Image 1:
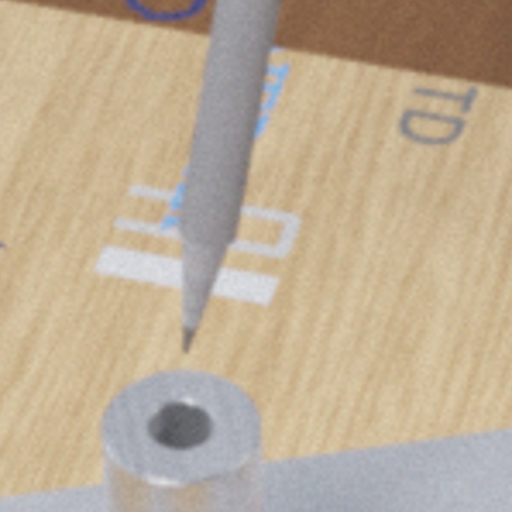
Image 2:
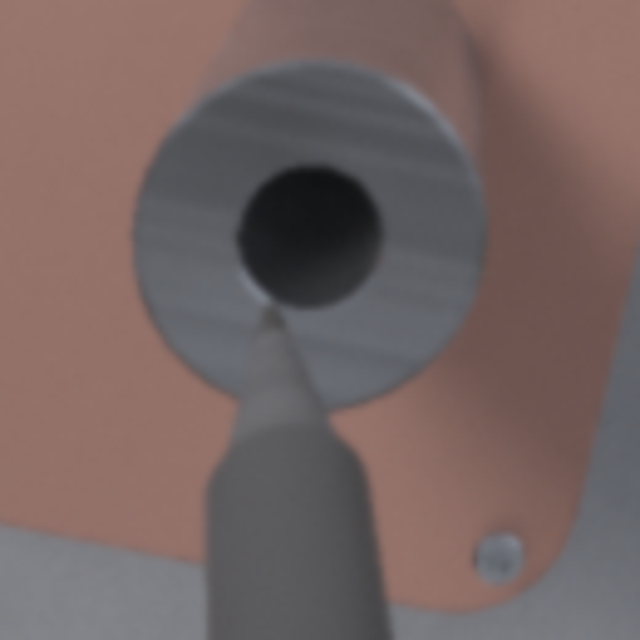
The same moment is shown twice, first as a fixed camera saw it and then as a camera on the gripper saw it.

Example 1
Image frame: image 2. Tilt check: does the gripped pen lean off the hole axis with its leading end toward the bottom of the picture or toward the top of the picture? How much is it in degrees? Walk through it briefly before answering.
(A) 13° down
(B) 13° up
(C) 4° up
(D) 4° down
Leading end at [269, 308]
20 mm back along its center line: [290, 529]
If it were straight, that would be at [234, 429]
The difference has a component of 106.8 px toward the bottom of the picture
At about 23.32 px/mm, that's 106.8 / 23.32 = 4.6 mm
Its back end leans asin(4.6 / 20) = 13° that way, so its leading end points toward the top of the picture
So: B

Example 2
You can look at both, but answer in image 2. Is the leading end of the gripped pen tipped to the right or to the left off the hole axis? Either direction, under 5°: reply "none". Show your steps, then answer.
Leading end at [269, 308]
20 mm back along its center line: [290, 529]
If it were straight, that would be at [234, 429]
The difference has a component of 55.2 px to the right
At about 23.31 px/mm, that's 55.2 / 23.31 = 2.4 mm
Its back end leans asin(2.4 / 20) = 7° that way, so its leading end points to the left
So: left
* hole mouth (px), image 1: [181, 424]
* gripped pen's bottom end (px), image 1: [185, 352]
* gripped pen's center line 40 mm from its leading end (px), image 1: [236, 70]
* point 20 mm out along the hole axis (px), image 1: [178, 310]
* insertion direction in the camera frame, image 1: [0.01, 0.67, 0.74]
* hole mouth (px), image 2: [310, 237]
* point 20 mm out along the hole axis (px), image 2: [285, 333]
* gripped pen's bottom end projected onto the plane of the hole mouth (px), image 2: [288, 244]
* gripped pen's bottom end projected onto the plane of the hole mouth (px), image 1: [187, 430]

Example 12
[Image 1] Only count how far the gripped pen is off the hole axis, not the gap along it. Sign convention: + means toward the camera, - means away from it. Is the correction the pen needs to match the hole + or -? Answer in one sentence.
The correction is -.

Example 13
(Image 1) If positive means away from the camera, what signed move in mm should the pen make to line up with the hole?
+1.0 mm
